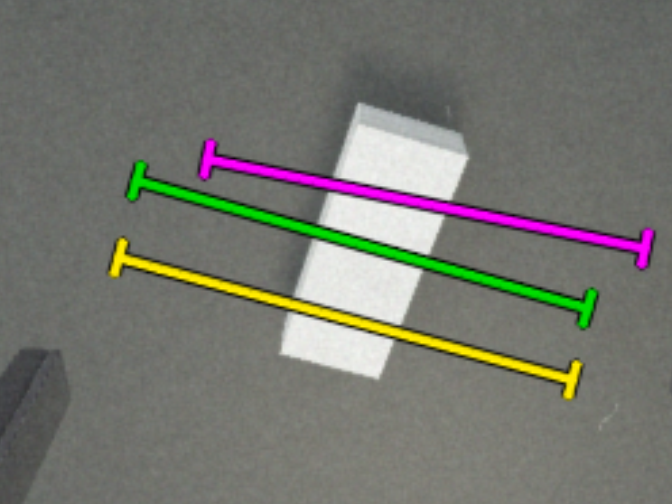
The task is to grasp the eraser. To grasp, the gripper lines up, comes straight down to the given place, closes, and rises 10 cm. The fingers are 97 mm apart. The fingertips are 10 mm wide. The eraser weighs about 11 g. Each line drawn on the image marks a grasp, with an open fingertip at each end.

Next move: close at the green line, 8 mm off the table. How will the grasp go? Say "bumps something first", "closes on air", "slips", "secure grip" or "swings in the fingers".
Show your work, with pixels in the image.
Open fingertips: (136, 180) and (587, 308)
Way in: clear.
The fingers overlap it by 4 mm from their tips.
Width at the pads: 21 mm
Once gripped, the pads press on it head-on.
Weight: about 11 g
Center of mass: (368, 246), 1 mm horizontally from the middle of where it's gripped
The pads can hold that.
Answer: secure grip
